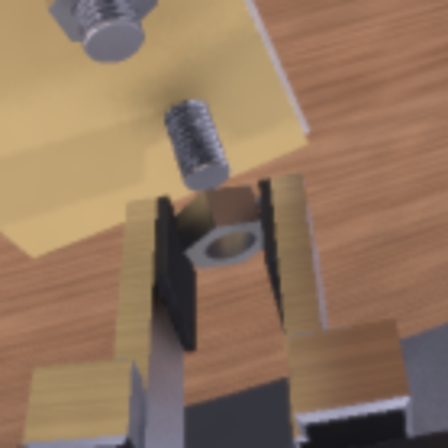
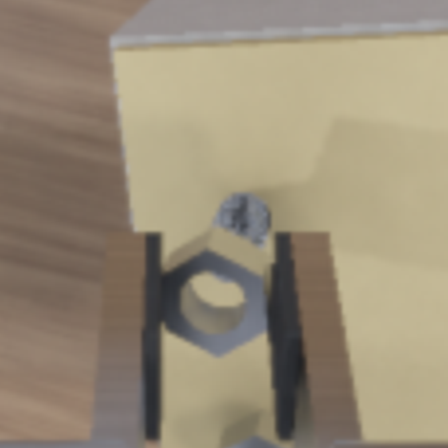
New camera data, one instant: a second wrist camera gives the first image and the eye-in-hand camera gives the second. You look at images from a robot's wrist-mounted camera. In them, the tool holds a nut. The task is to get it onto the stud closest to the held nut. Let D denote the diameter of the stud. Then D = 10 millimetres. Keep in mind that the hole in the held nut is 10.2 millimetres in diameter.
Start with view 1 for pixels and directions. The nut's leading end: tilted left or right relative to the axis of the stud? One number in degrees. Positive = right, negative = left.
0
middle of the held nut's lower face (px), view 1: (218, 208)
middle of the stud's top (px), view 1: (207, 178)
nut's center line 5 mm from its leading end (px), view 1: (225, 230)
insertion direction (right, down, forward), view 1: [-0.27, -0.72, 0.64]
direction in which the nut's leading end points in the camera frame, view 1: [-0.26, -0.72, 0.64]
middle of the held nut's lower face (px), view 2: (221, 278)
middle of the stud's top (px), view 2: (229, 258)
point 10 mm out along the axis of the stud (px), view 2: (219, 286)
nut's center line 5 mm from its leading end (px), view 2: (216, 293)
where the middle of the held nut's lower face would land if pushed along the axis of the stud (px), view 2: (229, 258)
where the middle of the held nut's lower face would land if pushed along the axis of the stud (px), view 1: (207, 178)
